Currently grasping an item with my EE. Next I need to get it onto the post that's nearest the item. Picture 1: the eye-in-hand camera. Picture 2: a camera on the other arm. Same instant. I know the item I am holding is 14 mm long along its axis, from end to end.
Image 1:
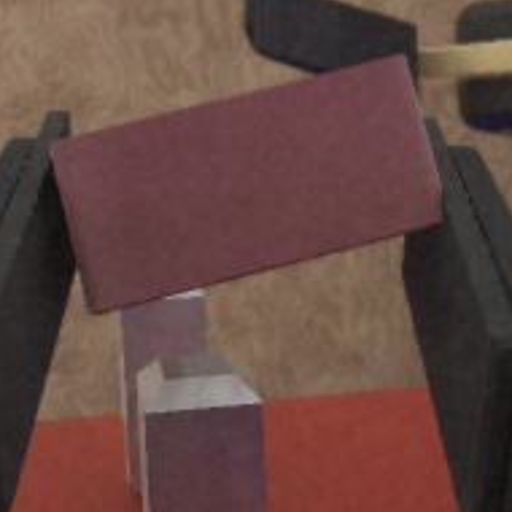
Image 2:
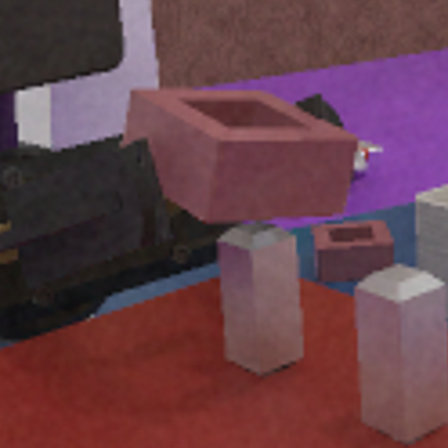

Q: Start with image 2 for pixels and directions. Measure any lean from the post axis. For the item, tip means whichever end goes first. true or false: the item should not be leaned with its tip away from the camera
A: true

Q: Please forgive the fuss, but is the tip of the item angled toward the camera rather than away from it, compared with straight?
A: No

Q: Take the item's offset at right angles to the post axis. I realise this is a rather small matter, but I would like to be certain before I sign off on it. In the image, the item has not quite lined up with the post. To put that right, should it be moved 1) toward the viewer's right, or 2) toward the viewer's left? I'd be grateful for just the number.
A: 1

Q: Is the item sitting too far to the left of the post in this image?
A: Yes

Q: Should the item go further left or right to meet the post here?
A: right

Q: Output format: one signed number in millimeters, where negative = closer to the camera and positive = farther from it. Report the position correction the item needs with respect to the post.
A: 5

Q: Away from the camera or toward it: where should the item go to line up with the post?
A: Away from it

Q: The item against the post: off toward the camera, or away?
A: toward the camera

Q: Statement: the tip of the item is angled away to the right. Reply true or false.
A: false
